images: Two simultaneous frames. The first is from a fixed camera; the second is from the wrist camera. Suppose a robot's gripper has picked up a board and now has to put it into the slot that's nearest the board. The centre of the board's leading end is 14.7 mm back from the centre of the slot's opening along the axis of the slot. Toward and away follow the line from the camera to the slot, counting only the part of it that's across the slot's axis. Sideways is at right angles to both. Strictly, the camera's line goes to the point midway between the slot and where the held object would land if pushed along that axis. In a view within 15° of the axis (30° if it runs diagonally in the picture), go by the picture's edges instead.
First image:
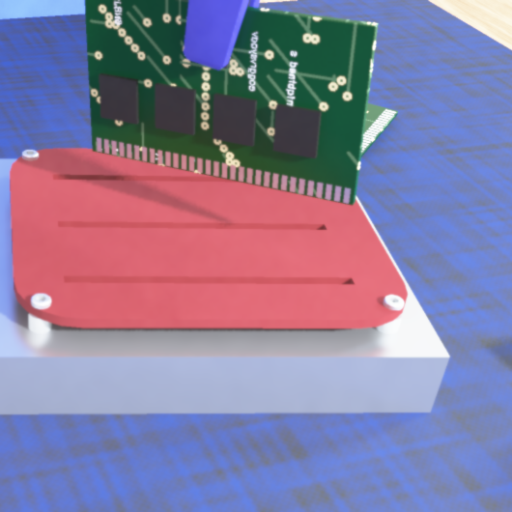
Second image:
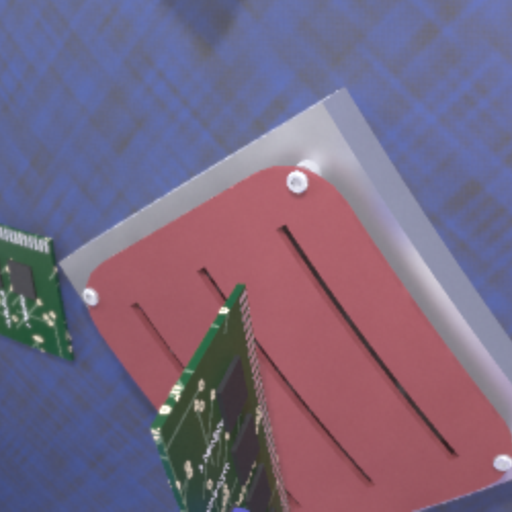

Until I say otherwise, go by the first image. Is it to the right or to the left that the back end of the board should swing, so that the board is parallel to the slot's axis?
Right
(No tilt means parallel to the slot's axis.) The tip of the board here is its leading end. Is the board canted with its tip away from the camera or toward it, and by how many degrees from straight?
Tip away from the camera, 2°
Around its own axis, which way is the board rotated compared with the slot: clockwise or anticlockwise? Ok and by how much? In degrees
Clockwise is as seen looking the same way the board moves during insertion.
33° clockwise
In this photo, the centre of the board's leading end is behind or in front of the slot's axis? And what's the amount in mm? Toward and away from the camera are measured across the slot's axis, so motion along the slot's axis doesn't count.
1.9 mm in front
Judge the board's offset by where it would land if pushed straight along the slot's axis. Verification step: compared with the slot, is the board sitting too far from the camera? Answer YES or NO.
NO
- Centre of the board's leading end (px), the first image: [216, 175]
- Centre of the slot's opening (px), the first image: [193, 225]
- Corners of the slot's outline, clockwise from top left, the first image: [58, 221], [323, 224], [326, 229], [58, 227]
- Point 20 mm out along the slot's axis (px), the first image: [204, 149]
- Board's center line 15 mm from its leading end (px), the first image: [218, 115]
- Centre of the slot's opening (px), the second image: [287, 387]
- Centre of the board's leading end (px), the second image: [264, 411]
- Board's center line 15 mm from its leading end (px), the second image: [243, 462]
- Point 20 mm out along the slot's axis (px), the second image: [255, 441]
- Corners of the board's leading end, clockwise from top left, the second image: [238, 287], [246, 288], [289, 506], [282, 505]
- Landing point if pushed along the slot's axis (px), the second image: [288, 373]
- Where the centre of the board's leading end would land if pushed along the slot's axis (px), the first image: [208, 231]
